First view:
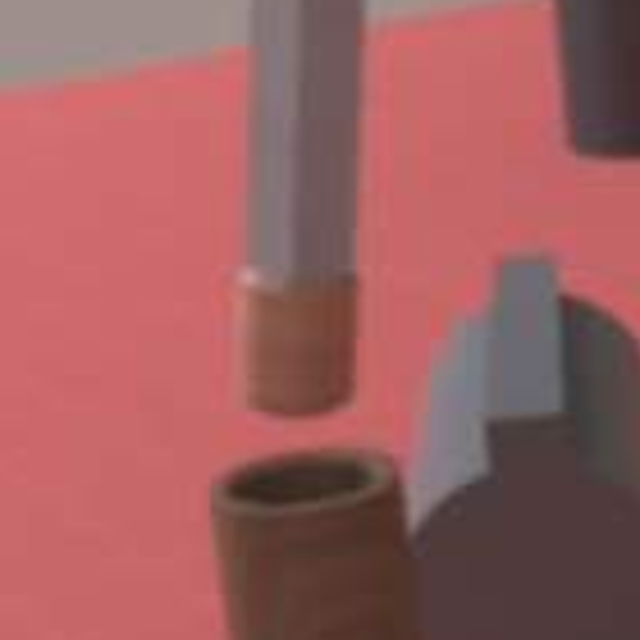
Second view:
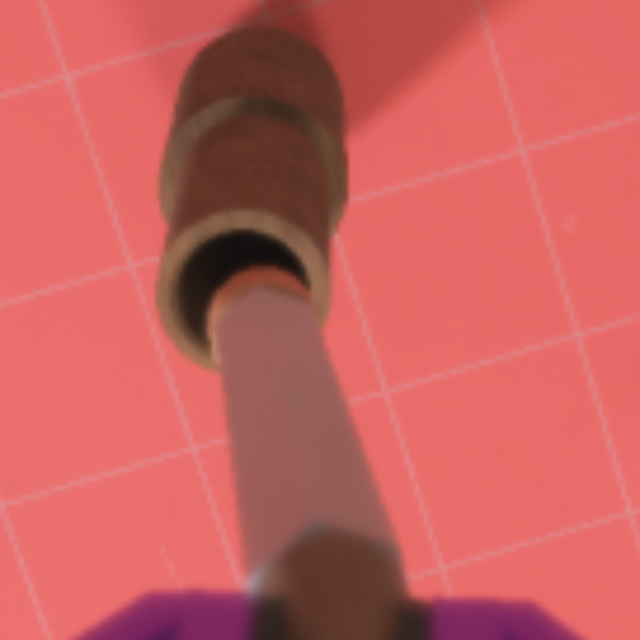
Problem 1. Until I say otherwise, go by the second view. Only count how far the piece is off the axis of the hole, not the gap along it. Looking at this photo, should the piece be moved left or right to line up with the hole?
It should be moved left.
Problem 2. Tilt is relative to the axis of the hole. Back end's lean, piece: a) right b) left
a
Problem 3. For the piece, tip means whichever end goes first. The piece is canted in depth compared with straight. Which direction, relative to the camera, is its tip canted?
Away from the camera
